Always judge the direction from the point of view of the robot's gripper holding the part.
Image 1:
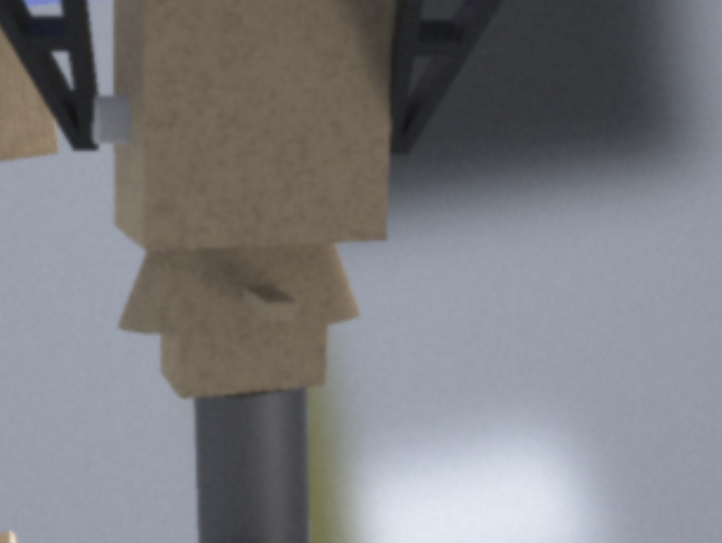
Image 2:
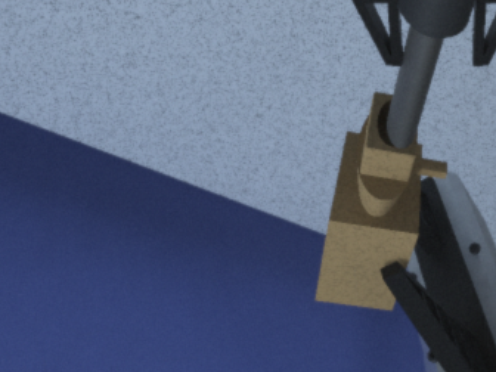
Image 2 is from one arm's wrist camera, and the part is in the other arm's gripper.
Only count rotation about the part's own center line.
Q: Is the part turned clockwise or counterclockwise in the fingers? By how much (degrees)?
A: Counterclockwise, 17.7°
